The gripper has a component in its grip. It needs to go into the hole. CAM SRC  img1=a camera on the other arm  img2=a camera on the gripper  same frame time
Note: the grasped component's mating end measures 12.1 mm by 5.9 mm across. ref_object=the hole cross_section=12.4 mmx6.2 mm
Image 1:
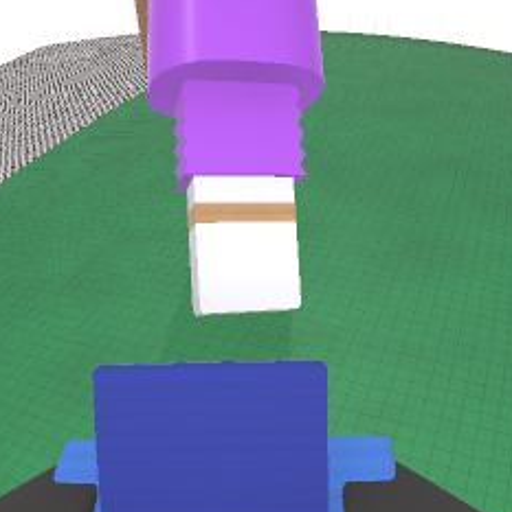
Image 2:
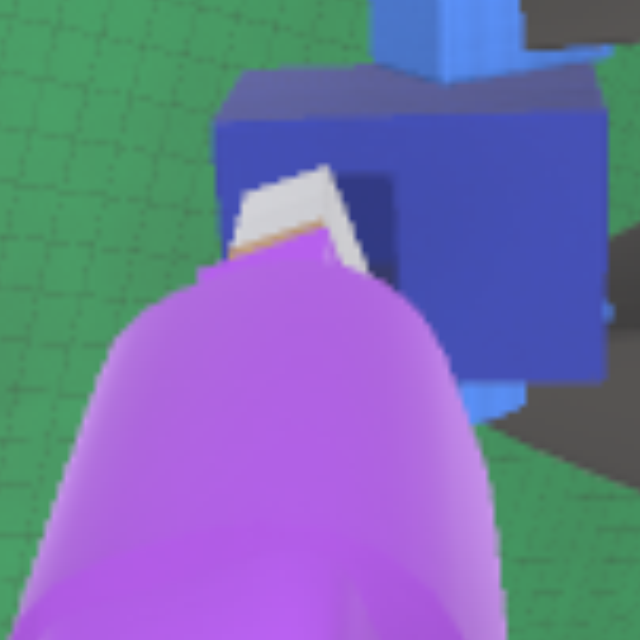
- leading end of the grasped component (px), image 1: [246, 312]
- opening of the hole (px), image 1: [226, 361]
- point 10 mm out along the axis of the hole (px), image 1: [225, 278]
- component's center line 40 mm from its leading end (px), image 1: [232, 22]
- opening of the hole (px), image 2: [351, 259]
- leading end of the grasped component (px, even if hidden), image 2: [318, 256]
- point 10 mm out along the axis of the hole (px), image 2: [340, 309]
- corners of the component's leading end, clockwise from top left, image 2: [248, 194], [327, 167], [385, 316], [309, 341]
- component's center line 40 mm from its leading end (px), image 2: [284, 584]
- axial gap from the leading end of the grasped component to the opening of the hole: 6 mm
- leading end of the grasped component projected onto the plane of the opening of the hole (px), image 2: [325, 228]
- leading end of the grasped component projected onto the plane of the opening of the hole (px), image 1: [247, 361]

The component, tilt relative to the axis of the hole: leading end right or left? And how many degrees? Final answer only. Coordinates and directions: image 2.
left, 3°

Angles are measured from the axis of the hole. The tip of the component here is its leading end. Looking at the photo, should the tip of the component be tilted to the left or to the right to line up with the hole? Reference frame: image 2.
To the right.

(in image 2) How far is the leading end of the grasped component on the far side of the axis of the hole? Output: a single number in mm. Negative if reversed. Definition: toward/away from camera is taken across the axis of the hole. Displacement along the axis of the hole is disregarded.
-2

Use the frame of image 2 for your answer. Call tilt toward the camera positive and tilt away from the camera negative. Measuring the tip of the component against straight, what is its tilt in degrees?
+2°

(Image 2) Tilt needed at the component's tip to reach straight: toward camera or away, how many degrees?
Away, 2°

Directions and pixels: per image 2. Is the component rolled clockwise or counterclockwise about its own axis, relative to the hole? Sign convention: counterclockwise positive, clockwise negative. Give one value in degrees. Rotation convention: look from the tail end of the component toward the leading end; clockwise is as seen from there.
+17

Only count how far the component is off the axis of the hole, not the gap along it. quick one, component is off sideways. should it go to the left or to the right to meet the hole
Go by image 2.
to the right

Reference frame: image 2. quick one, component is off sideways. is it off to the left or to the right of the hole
to the left
